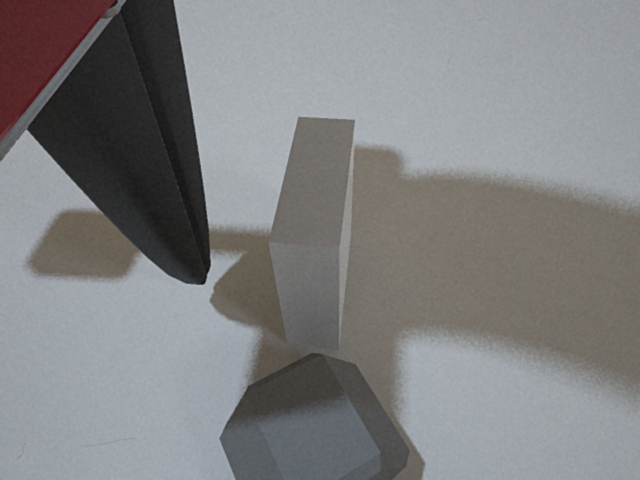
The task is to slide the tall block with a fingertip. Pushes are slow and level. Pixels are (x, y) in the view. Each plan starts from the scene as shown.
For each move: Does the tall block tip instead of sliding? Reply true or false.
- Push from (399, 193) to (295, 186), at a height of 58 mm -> true
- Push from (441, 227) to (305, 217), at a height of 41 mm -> true
